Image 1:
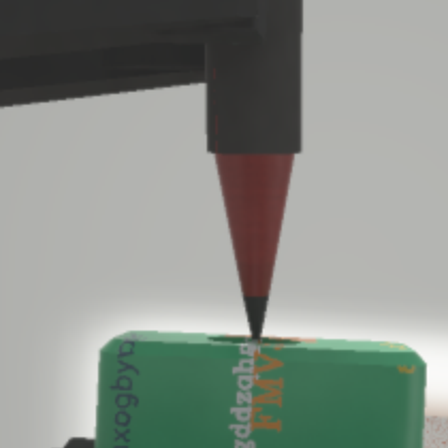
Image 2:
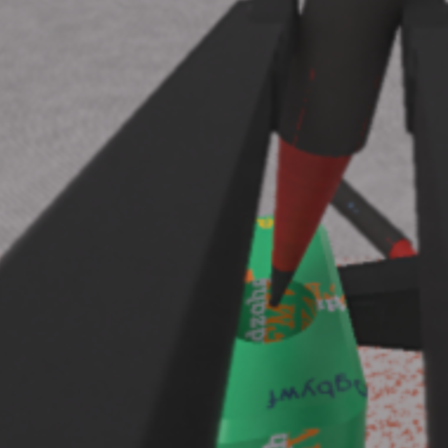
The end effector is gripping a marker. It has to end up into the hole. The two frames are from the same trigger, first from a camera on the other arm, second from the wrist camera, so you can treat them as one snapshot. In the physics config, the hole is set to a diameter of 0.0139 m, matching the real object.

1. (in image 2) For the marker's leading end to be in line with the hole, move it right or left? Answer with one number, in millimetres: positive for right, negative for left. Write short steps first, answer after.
Leading end at (273, 305), hole at (268, 308)
Gap along the axis ≈ 0.2 mm
Pushed straight in, it lands at (273, 306)
Its miss has a component of 5.7 px right
Scale that way ≈ 7.29 px/mm
Offset = 5.7 / 7.29 = 0.8 mm
Final answer: -0.8
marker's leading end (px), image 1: (256, 339)
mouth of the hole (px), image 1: (254, 340)
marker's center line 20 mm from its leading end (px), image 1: (255, 202)
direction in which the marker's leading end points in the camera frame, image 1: [-0.01, 0.98, 0.21]
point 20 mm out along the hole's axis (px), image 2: (271, 176)
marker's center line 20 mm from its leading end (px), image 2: (307, 177)
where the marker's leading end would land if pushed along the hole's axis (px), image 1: (256, 340)
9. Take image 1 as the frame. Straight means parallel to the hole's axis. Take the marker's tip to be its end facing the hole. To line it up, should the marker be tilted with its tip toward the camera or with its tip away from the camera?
Tilt it 12° with its tip toward the camera.
